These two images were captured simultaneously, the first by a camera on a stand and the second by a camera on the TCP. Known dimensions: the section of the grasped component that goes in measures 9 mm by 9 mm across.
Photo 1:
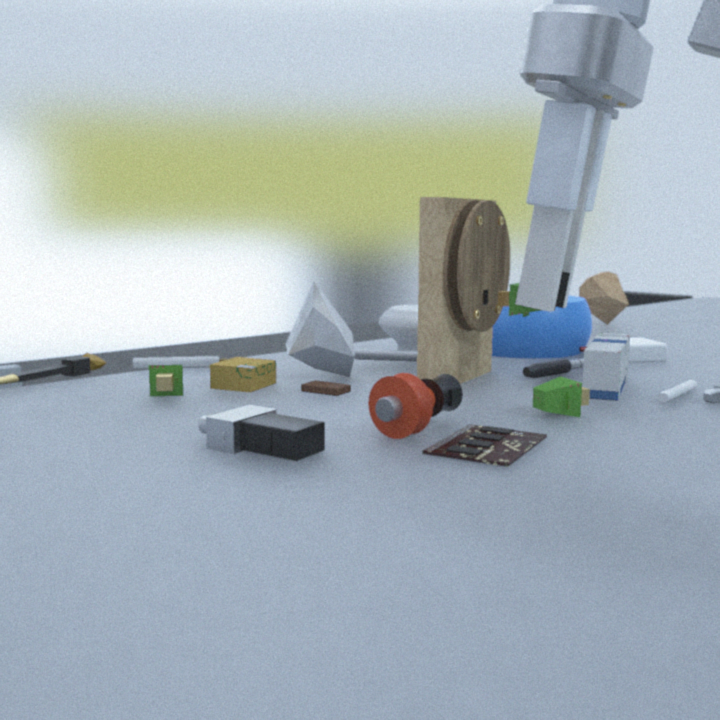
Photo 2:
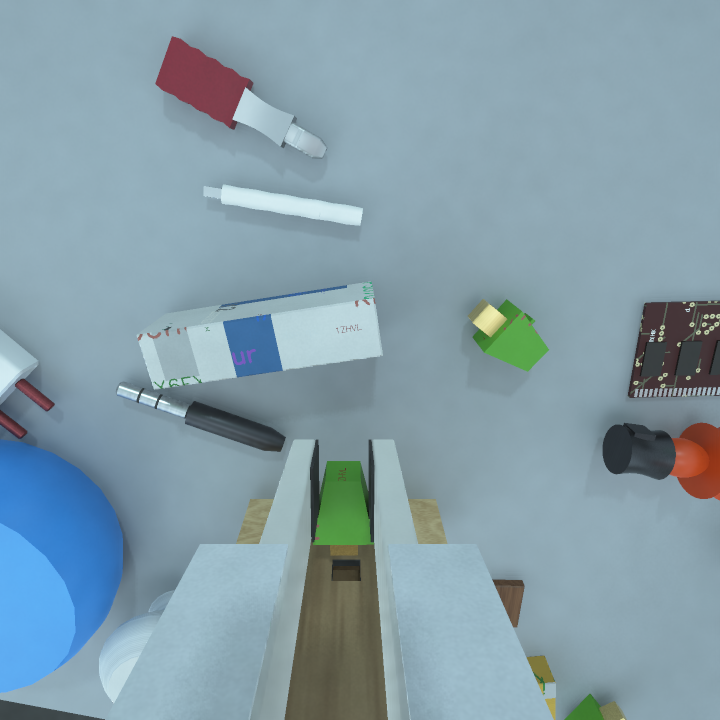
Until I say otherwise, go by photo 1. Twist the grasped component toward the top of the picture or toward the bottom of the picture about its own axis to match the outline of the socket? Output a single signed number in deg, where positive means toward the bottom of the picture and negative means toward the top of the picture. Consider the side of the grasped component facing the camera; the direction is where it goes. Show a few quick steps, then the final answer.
Across its tip, its midline runs from (500, 305) to (500, 291)
Matched to the socket, that would run from (500, 305) to (500, 291)
So it's rolled about 0°
So: 0
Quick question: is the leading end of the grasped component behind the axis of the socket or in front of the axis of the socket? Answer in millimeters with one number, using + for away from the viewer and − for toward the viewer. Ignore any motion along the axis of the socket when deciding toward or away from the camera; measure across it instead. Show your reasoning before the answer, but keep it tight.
Photo 1: tip at (500, 298), socket at (485, 297)
Photo 2: tip at (344, 546), socket at (346, 569)
Let g be the gap along the axis, d the offset away from photo 1's camera, and s the offset downward in photo 1
s ≈ 0.3 mm
In photo 1 it looks 9.2 mm out along the axis: 0.93 g + 0.37 d = 9.2
In photo 2 it looks -0.6 mm across the axis (right is positive): -0.99 d + 0.11 s = -0.6
Solving: g = 9.6 mm, d = 0.6 mm
So: 0.6
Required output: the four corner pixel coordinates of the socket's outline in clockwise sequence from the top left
(482, 290), (488, 289), (488, 303), (482, 305)
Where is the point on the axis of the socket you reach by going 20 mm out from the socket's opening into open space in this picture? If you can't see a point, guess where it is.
(515, 298)
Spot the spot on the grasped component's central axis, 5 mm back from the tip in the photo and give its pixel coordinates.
(507, 298)
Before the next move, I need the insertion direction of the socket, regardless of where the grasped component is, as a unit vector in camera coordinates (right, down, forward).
[-0.86, -0.09, 0.50]
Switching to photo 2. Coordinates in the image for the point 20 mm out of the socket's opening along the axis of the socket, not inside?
(346, 521)
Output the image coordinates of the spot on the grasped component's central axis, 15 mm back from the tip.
(343, 509)
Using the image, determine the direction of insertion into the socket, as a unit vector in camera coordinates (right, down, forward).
[0.00, 0.94, 0.34]
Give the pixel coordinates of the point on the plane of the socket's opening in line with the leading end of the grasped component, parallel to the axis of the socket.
(344, 569)
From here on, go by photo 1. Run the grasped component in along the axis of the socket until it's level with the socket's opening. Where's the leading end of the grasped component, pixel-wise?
(485, 297)
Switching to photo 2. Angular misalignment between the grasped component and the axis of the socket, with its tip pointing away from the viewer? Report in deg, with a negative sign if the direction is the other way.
0
